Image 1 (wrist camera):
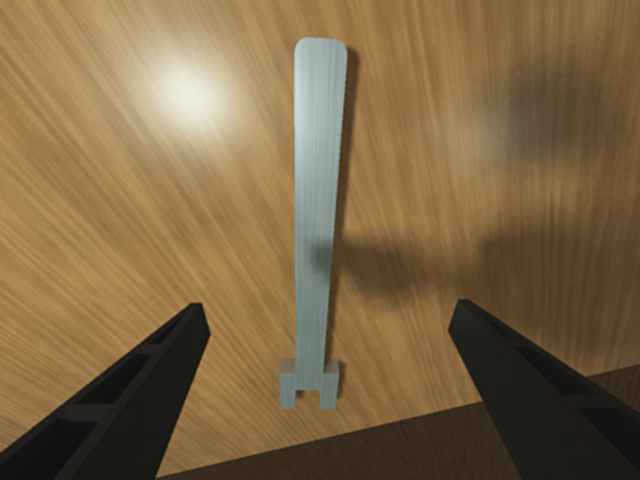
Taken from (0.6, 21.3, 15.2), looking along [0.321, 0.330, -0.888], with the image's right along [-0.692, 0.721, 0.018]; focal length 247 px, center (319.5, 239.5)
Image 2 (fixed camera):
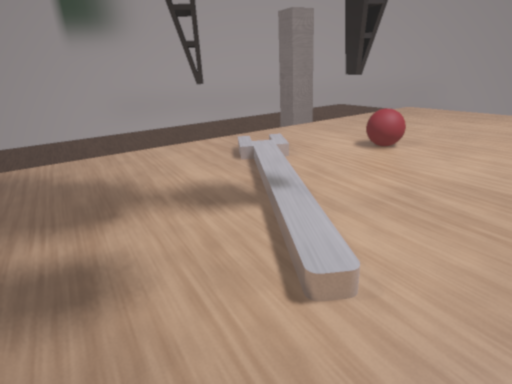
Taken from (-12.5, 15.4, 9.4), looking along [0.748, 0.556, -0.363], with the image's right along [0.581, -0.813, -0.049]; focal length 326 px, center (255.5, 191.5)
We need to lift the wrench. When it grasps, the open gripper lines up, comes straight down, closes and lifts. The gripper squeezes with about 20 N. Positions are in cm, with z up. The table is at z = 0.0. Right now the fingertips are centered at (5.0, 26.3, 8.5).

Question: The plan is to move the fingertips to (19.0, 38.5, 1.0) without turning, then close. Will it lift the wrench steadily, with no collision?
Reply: No

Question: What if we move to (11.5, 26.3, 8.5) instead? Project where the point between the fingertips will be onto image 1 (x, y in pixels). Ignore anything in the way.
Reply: (227, 396)

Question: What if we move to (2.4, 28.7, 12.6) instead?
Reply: (506, 448)
